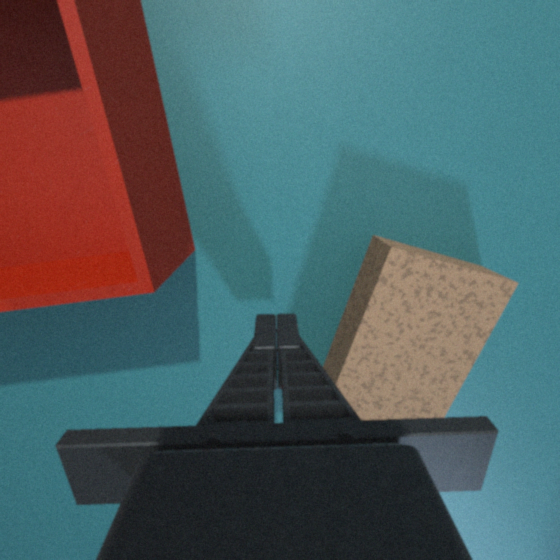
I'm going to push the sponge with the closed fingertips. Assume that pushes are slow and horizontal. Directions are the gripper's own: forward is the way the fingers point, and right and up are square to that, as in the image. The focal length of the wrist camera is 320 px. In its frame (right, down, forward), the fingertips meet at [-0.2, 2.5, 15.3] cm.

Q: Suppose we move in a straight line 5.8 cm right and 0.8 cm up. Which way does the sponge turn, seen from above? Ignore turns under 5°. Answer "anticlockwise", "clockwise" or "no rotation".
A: clockwise

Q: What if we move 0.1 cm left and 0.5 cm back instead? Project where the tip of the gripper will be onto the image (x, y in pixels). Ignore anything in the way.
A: [273, 338]

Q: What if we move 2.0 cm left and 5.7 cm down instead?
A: [242, 425]
